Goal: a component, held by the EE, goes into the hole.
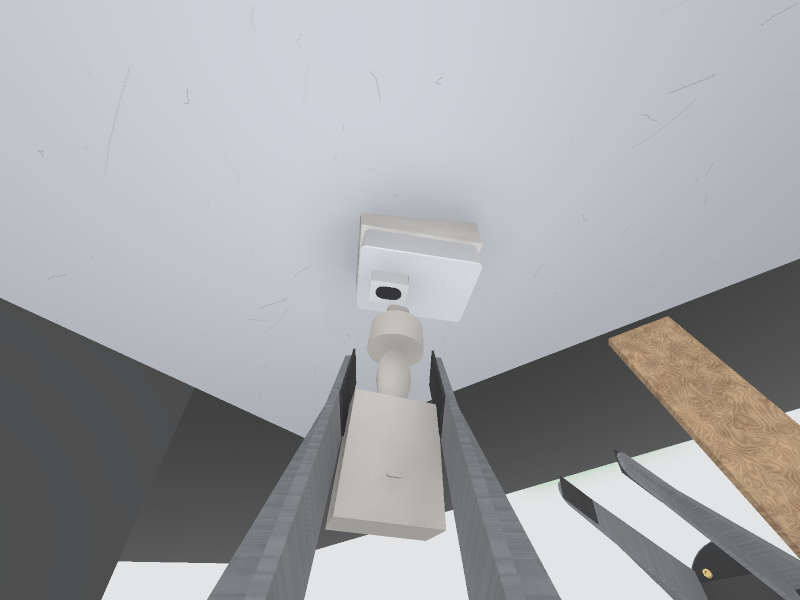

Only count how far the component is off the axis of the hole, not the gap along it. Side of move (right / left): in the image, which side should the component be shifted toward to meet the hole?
Left
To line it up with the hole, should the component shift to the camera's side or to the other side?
the camera's side
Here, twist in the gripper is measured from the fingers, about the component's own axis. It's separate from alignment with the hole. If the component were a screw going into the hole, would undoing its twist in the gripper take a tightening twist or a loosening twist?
It would take a loosening twist of 15 degrees.
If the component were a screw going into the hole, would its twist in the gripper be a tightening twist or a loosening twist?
It would be a tightening twist of 15 degrees.
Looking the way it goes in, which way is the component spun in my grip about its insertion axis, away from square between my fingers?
Clockwise
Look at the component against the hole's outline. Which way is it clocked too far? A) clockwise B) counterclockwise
A
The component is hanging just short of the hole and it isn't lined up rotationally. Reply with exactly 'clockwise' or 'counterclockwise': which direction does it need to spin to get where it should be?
counterclockwise
